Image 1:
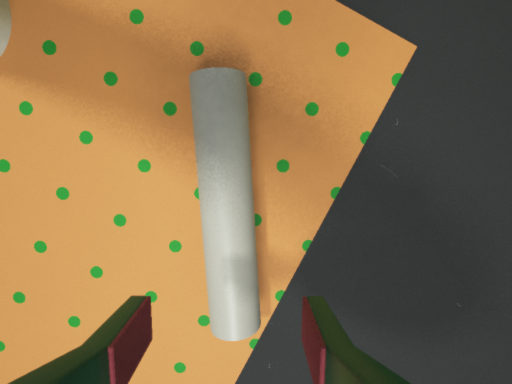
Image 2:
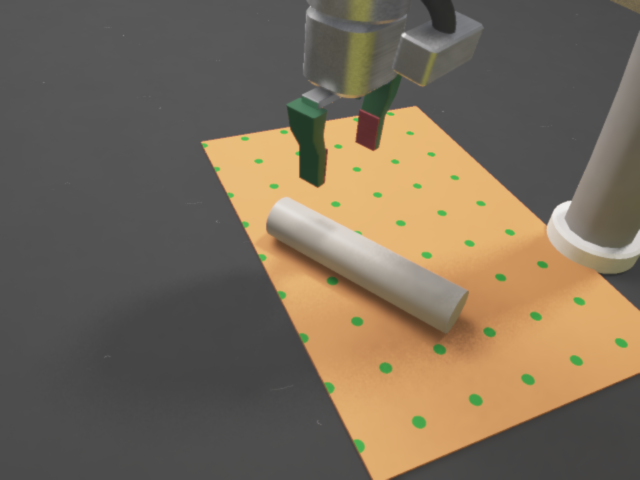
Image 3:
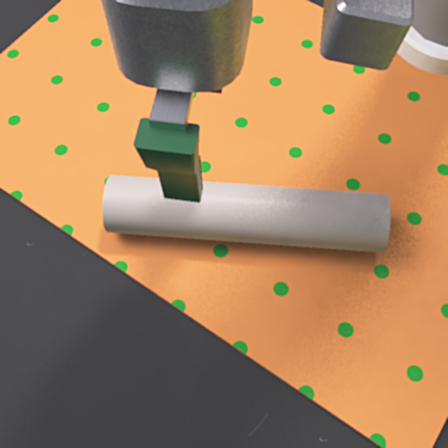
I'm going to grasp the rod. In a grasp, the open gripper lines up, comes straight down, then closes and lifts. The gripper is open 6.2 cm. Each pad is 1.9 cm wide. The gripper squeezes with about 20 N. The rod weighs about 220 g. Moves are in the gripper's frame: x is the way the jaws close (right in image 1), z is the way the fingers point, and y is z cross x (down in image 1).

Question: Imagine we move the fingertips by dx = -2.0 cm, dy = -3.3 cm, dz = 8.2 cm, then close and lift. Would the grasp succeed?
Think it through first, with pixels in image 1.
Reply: Open fingertips: [165, 203] and [253, 204]
Their height above the table: 3.4 cm
Way in: clear.
The fingers overlap it by 0.6 cm from their tips.
They meet a corner or a slope.
That's too steep for friction to hold.
Answer: No.
